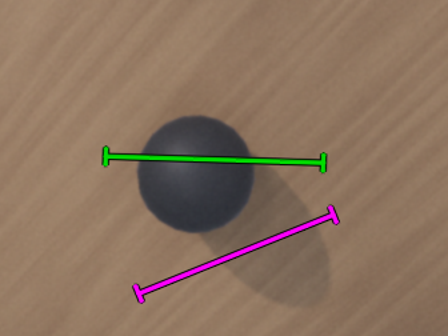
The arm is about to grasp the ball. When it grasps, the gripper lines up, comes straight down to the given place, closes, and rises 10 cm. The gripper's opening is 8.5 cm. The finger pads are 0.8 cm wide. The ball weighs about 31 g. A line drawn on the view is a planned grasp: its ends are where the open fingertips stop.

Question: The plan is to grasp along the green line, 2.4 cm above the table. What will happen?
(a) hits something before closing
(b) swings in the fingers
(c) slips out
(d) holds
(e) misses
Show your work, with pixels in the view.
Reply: Open fingertips: [105, 156] and [323, 162]
Way in: clear.
The fingers overlap it by 2.2 cm from their tips.
Width at the pads: 4.5 cm
Once gripped, the pads press on it about 15° from head-on.
Weight: about 31 g
Center of mass: [195, 173], 0.7 cm horizontally from the middle of where it's gripped
The pads can hold that.
Answer: d
